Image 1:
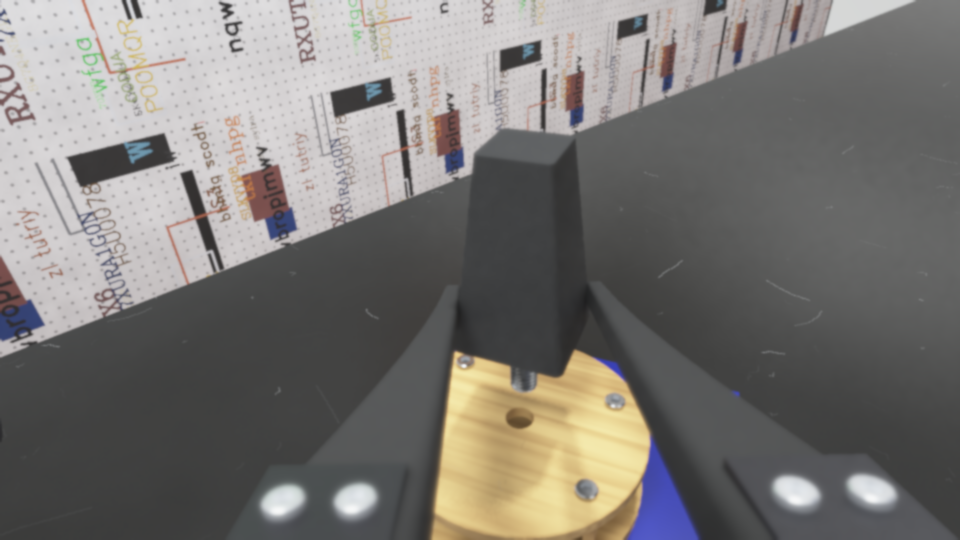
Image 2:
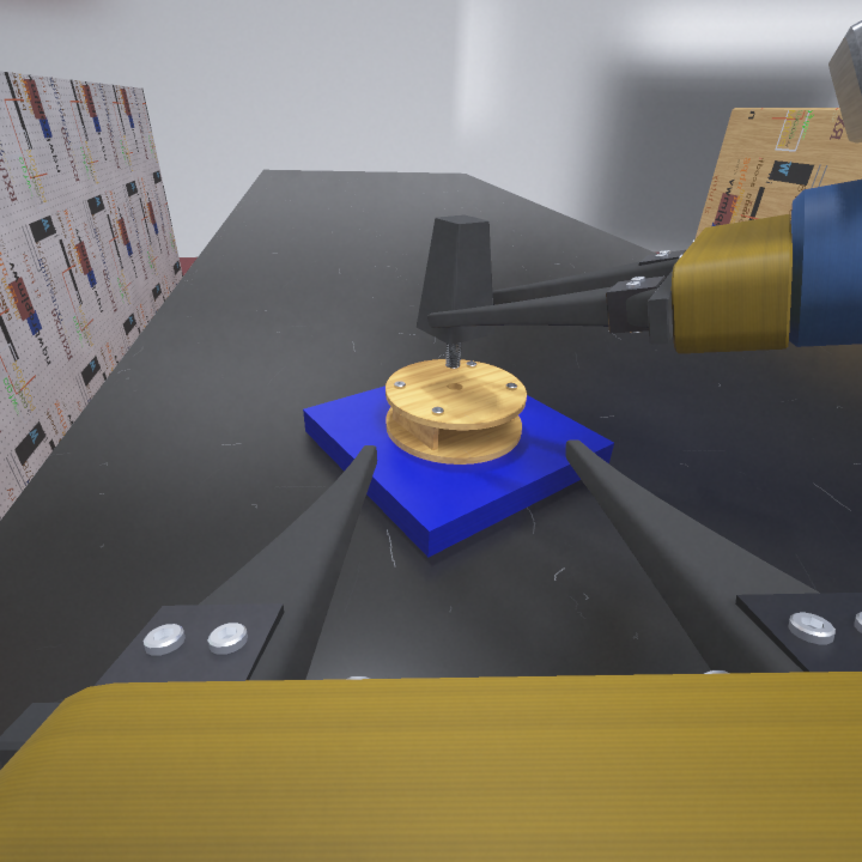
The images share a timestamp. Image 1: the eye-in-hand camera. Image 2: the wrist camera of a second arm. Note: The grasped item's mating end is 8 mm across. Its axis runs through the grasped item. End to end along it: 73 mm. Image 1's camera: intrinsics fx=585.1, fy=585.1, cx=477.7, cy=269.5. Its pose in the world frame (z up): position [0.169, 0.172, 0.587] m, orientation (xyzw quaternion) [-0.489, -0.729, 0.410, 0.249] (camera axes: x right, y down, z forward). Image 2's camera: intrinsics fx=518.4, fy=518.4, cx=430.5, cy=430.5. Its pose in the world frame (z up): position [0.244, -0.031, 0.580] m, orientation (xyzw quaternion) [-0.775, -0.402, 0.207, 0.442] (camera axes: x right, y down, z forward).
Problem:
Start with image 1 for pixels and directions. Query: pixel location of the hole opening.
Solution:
[519, 417]

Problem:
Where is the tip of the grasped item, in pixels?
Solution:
[523, 384]

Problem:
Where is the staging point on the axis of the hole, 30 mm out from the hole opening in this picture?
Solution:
[519, 339]

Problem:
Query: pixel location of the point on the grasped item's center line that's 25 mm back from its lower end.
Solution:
[524, 315]

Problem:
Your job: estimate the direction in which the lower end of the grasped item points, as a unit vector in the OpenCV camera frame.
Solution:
[0.04, 0.84, 0.54]

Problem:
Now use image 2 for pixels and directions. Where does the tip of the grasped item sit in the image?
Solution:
[452, 365]

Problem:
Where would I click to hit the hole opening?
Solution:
[455, 386]

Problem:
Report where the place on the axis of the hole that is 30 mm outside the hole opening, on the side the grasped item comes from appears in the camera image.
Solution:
[458, 333]

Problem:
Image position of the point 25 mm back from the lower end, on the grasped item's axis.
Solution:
[455, 320]

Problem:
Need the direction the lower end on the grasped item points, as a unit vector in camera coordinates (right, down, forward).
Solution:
[-0.04, 0.85, 0.52]

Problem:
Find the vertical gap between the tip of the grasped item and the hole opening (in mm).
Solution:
10.9 mm

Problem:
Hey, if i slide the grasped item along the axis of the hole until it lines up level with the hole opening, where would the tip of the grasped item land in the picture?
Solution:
[451, 384]

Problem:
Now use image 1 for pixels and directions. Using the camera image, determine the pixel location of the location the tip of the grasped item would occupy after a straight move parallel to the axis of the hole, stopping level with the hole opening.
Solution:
[523, 410]

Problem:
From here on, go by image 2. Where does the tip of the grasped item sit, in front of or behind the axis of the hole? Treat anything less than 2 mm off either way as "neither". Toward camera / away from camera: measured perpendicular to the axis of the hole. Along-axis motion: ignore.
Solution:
behind

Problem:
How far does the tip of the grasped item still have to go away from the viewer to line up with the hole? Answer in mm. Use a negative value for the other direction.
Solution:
-2.4

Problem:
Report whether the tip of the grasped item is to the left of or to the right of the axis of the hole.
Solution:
left

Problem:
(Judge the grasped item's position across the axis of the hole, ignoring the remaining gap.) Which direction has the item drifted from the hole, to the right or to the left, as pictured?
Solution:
It has drifted to the left.
